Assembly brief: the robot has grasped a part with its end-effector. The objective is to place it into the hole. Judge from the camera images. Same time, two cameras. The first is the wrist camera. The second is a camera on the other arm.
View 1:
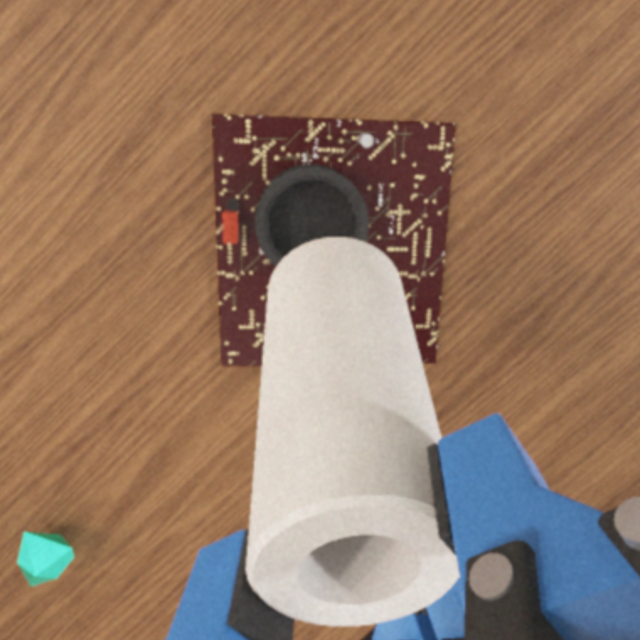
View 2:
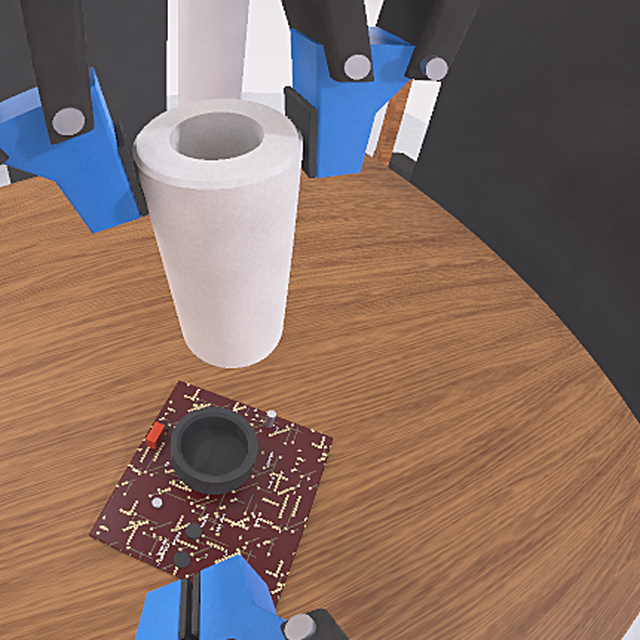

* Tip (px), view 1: [335, 296]
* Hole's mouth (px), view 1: [312, 225]
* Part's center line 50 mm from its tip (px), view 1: [350, 473]
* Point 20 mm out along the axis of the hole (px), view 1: [315, 237]
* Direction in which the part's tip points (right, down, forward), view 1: [-0.08, -0.57, 0.82]
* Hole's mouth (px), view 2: [214, 442]
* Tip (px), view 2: [232, 323]
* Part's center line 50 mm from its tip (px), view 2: [222, 198]
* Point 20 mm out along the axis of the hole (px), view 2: [217, 417]
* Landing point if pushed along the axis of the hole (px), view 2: [216, 448]
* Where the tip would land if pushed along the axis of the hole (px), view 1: [318, 231]

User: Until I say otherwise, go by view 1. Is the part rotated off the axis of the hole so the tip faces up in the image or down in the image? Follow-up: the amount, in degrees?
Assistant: Up, 17°

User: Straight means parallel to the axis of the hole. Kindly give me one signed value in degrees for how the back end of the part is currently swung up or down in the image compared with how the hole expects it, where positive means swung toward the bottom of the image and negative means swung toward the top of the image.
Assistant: +17°

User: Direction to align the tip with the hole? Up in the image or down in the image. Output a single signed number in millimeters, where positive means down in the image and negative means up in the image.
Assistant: -2.3

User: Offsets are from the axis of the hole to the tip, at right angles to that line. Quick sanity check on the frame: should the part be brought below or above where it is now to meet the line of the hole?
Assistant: Above

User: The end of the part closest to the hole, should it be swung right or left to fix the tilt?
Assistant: It should be swung left.

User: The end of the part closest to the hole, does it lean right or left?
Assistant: It leans right.

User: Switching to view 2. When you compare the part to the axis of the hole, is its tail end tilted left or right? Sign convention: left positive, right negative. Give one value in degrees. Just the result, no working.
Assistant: +6
